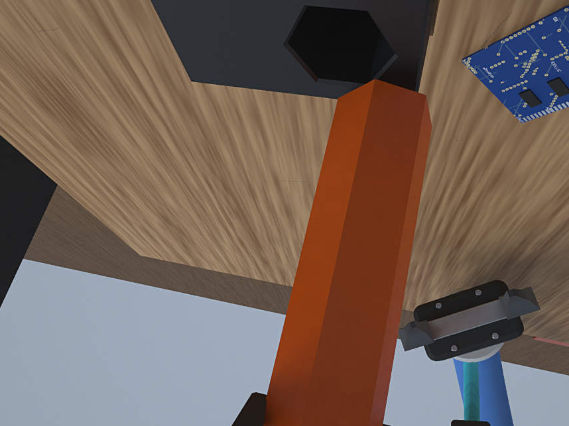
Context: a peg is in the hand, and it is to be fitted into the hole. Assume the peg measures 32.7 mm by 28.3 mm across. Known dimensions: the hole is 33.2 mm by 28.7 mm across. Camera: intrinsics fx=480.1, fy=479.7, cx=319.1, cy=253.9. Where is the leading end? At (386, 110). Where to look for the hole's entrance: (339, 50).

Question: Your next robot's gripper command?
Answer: Twist the peg 18 degrees counterclockwise, as seen from its rear end. Shift the peg 18.7 mm left and 15.8 mm toward the camera. Then push it straight in.
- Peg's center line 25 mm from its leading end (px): (372, 177)
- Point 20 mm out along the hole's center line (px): (324, 104)
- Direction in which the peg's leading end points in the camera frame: [0.21, -0.93, 0.30]
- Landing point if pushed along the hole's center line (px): (388, 98)
